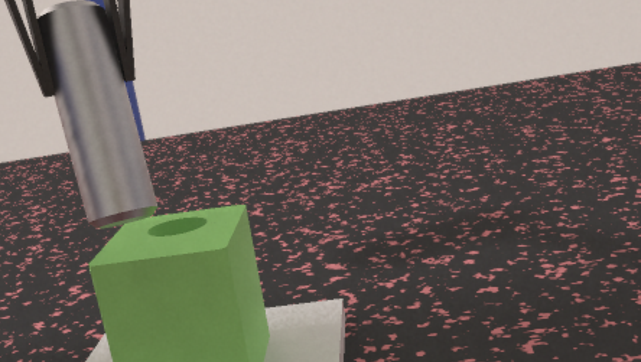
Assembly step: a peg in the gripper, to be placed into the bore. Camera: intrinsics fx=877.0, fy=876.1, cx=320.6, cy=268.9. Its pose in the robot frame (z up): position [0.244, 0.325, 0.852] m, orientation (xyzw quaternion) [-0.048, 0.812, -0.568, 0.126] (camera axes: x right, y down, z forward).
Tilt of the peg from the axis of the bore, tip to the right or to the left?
Right
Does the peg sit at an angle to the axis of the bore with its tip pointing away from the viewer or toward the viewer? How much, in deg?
17° toward
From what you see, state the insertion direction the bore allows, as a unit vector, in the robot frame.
[0.00, 0.00, -1.00]
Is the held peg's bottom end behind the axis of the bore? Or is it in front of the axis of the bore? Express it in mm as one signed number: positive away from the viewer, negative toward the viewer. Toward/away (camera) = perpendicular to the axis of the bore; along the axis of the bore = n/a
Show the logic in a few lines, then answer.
Tip at (125, 221), bore at (177, 226)
Gap along the axis ≈ 13.7 mm
Pushed straight in, it lands at (136, 268)
Its miss has a component of 32.2 px toward the viewer
Scale that way ≈ 0.88 px/mm
Offset = 32.2 / 0.88 = 36.6 mm
Answer: -36.6
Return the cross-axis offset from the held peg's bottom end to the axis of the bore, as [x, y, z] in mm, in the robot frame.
[3.2, -39.2, 0.0]
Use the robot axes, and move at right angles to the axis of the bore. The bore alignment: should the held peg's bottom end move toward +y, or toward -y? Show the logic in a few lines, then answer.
Move to the right ≈ 14.5 mm, along [-0.90, -0.44, 0.00]
Move away from the viewer ≈ 36.6 mm, along [0.44, -0.90, 0.00]
y: 14.5 × -0.44 + 36.6 × -0.9 = -39.3 mm
Answer: -y
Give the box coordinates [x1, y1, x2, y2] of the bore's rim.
[147, 217, 207, 236]
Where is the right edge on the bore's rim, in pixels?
(207, 220)
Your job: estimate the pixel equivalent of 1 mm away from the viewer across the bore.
0.8
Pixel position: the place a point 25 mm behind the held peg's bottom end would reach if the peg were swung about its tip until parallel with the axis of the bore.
(104, 132)
